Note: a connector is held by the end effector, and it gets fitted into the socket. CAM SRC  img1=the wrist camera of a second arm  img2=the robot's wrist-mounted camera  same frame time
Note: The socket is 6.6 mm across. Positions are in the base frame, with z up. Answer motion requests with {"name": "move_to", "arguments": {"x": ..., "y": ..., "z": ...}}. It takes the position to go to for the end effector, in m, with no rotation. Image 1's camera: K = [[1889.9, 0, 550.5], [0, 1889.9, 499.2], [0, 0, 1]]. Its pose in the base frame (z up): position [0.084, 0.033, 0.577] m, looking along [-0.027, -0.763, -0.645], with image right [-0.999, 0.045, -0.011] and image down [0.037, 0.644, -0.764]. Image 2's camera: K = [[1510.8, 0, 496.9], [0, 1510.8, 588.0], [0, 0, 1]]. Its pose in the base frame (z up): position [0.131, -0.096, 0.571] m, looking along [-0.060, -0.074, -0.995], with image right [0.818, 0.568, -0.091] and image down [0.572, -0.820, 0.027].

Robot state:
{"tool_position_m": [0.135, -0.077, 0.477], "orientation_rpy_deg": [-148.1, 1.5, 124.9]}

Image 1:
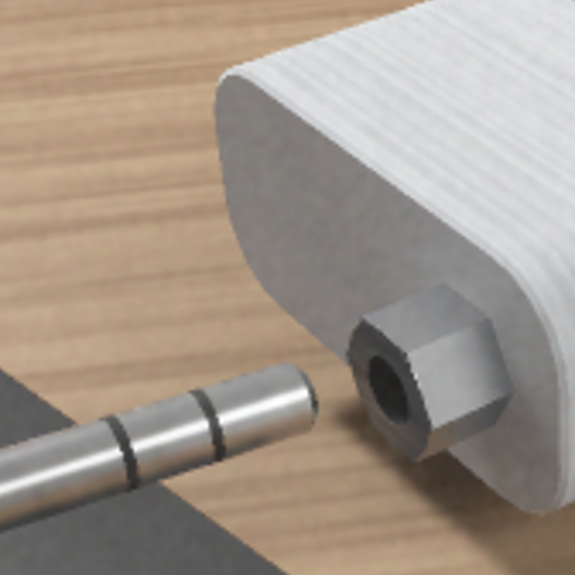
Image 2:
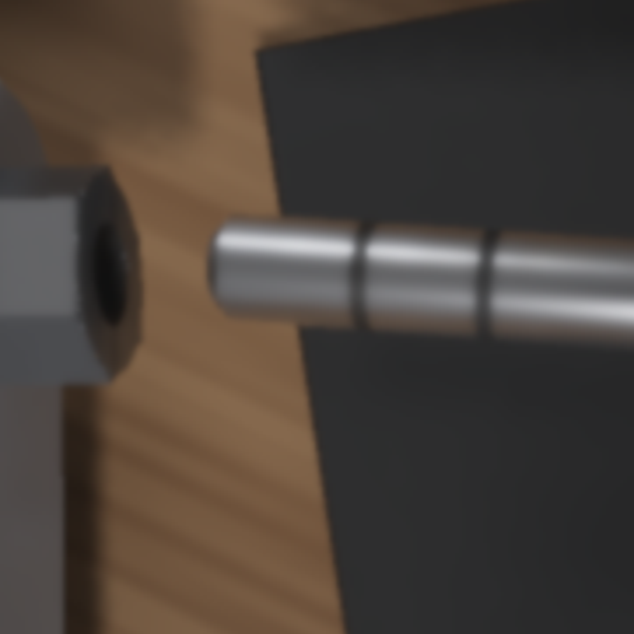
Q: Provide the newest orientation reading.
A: [-148.1, 1.5, 124.9]
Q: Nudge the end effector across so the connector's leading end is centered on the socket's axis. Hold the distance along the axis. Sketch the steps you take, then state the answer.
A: Now at [0.135, -0.077, 0.477]
Move by [0.000, 0.000, -0.003]
x: 0.135 + 0.000 = 0.135
y: -0.077 + 0.000 = -0.077
z: 0.477 - 0.003 = 0.474
=> {"name": "move_to", "arguments": {"x": 0.135, "y": -0.077, "z": 0.474}}
